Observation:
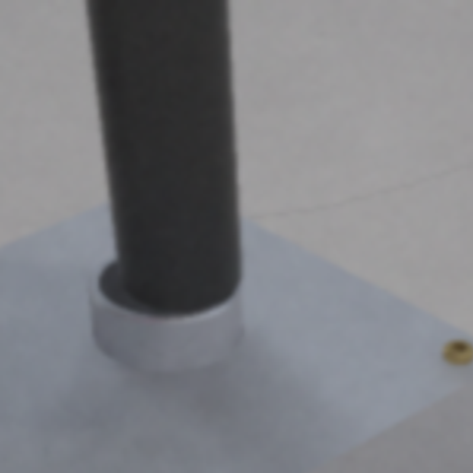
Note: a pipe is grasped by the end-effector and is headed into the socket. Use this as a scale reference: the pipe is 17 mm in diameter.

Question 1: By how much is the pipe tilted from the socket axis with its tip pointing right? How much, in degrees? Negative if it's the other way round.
1
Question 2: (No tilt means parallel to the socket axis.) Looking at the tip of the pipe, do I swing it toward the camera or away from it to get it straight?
Toward
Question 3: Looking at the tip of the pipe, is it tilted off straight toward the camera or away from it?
Away
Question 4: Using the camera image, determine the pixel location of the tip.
[180, 271]
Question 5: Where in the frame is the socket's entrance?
[165, 281]
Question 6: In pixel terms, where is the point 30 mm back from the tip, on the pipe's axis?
[162, 55]
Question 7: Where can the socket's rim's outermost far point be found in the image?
[163, 248]
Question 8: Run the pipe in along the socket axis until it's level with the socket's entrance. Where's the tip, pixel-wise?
[181, 281]
